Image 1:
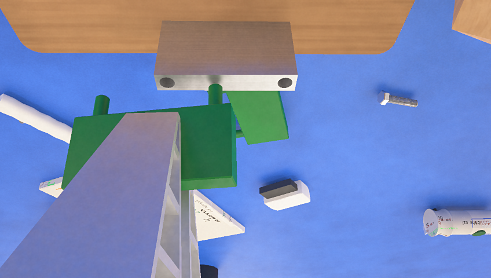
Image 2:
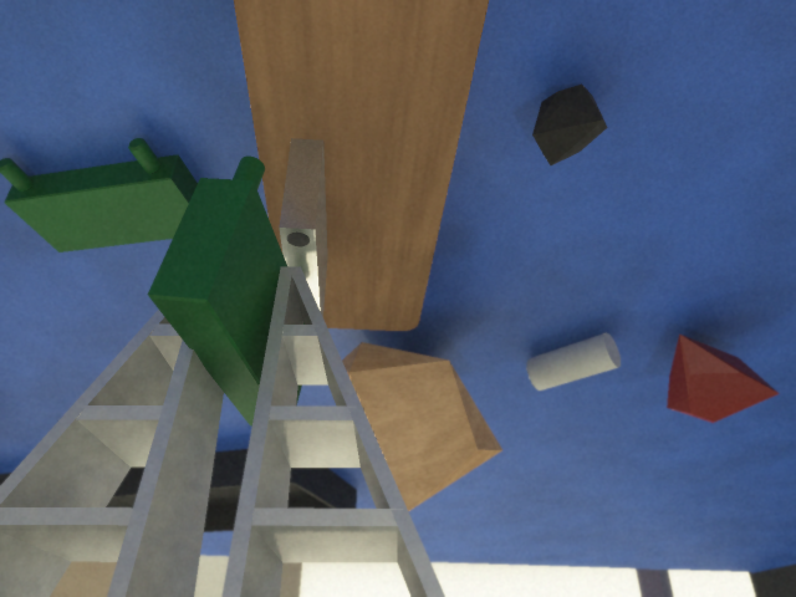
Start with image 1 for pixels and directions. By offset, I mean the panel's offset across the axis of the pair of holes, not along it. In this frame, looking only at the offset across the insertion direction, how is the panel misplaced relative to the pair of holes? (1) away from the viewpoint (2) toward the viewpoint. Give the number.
1
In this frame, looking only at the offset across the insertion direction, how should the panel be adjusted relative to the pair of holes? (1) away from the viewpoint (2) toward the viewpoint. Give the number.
2
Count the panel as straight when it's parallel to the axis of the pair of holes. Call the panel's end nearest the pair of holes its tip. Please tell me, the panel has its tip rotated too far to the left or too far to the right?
Too far to the left.
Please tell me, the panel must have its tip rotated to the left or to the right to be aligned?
To the right.
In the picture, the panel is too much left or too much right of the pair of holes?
Too much left
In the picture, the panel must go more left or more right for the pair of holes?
More right
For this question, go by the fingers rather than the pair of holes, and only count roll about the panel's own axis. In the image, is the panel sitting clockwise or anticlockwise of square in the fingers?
anticlockwise
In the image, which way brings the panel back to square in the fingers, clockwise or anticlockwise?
clockwise
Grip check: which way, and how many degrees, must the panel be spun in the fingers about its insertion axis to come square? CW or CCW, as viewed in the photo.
CW 5°
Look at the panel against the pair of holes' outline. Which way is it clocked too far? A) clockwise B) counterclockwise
B
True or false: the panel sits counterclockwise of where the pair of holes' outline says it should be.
True.
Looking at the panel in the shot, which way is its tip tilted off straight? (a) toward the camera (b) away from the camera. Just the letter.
a
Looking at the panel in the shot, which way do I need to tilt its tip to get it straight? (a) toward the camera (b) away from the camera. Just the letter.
b
